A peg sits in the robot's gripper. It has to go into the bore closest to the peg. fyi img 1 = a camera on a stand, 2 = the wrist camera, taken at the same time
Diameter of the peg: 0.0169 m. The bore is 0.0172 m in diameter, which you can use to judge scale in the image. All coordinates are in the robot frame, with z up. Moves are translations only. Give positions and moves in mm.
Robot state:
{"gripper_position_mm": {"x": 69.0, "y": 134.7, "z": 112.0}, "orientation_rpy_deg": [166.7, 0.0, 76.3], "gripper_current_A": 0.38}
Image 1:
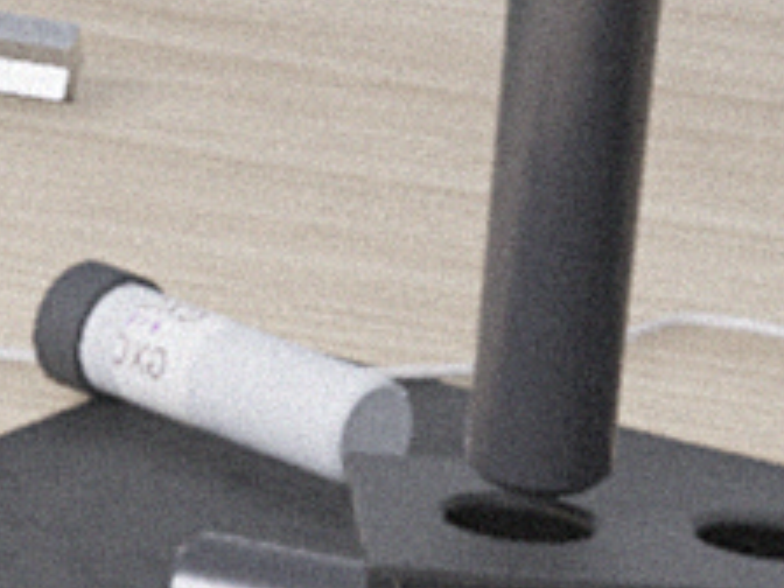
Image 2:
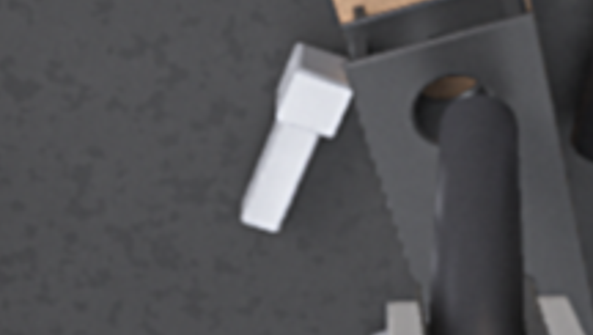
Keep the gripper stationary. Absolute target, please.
{"x": 69.0, "y": 134.7, "z": 112.0}
